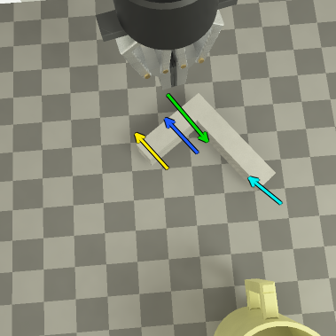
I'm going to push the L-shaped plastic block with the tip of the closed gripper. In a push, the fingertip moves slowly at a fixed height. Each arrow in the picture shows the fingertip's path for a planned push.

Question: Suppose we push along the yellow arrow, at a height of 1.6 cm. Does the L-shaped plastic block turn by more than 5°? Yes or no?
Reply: Yes
